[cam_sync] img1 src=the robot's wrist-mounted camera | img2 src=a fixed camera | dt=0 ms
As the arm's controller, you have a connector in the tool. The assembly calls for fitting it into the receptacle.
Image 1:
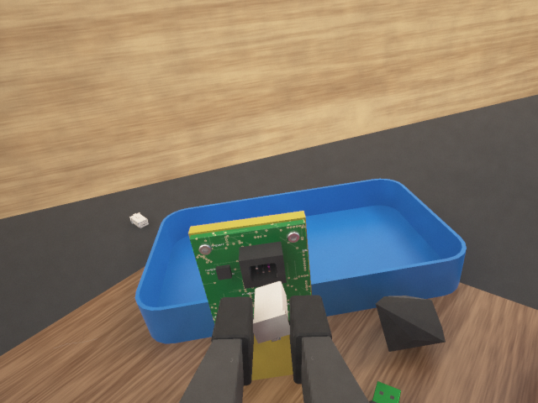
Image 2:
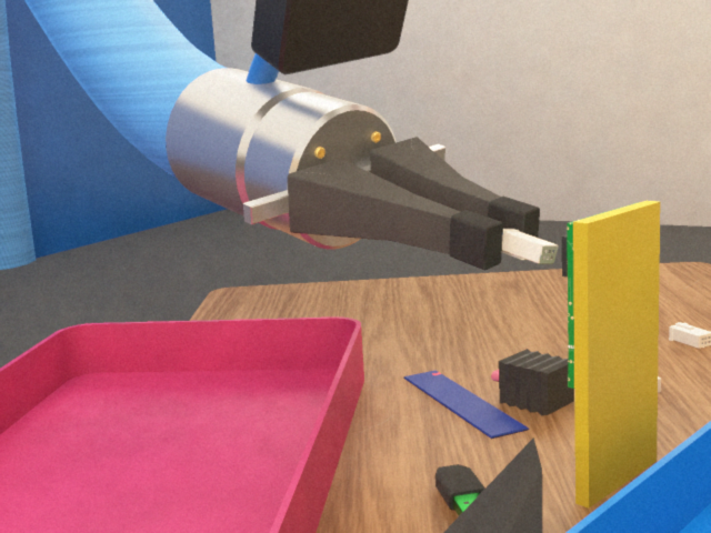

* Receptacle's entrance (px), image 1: (263,272)
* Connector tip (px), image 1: (270,292)
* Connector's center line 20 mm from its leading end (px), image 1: (271,327)
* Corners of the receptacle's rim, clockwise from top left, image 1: (248,266), (275,262), (277,277), (251,281)
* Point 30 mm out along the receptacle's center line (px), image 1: (267,332)
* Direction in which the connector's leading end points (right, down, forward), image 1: [-0.02, -0.30, 0.95]
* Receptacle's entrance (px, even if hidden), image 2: (575,252)
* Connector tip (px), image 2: (548,254)
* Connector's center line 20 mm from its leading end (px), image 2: (507,239)
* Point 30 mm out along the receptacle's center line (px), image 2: (509,244)
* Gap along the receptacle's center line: 10 mm
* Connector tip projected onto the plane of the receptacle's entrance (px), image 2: (572,257)
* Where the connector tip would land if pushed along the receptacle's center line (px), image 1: (269,274)
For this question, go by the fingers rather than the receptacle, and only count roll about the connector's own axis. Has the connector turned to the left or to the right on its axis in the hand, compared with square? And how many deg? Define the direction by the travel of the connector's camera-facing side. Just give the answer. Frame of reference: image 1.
Left, 18°
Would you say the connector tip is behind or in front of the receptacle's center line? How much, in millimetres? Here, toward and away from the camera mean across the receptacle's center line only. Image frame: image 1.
Behind, 2 mm
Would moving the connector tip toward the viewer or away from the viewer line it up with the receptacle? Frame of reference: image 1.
Toward
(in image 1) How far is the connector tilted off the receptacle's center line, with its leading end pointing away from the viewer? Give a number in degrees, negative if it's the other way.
11
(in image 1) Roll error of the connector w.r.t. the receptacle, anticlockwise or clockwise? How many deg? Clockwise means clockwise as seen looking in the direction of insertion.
Anticlockwise, 11°
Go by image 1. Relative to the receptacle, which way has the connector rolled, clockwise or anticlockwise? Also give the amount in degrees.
Anticlockwise, 11°
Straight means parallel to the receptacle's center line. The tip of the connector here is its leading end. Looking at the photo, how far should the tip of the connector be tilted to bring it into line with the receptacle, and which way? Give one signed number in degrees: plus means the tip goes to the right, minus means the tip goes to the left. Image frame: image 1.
-3°
